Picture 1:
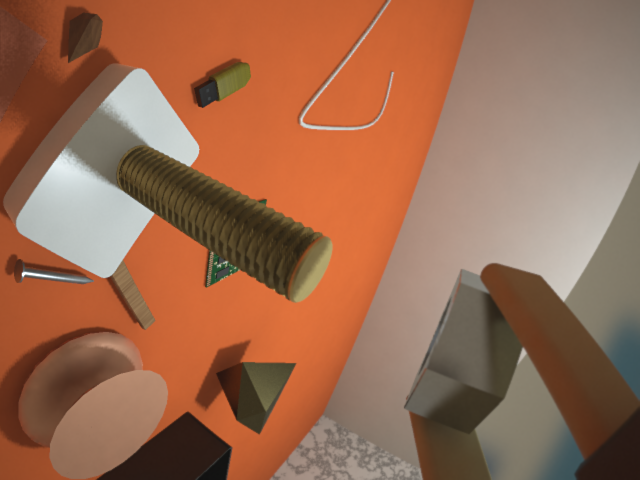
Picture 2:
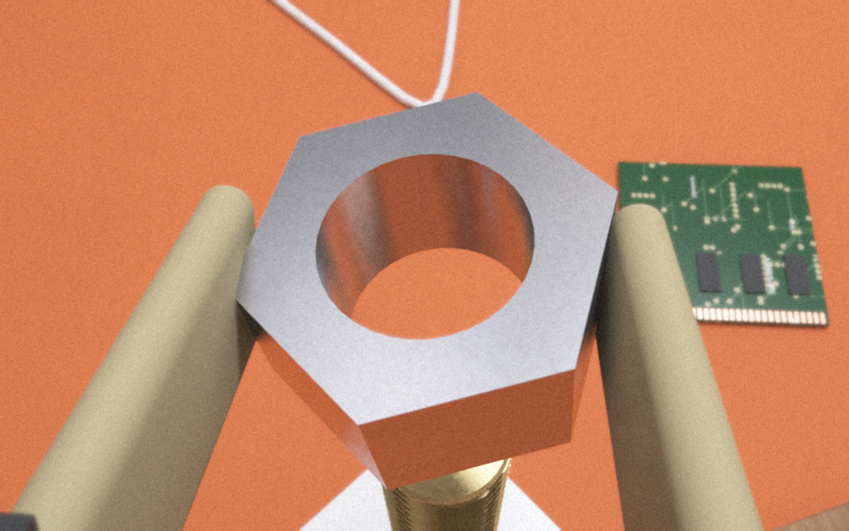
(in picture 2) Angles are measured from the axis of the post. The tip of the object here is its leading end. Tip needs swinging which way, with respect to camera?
Away from the camera.
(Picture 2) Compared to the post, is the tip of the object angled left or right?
Right.
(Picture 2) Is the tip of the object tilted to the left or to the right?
The tip is tilted to the right.
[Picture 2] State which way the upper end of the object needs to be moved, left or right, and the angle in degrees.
Right, 5 degrees
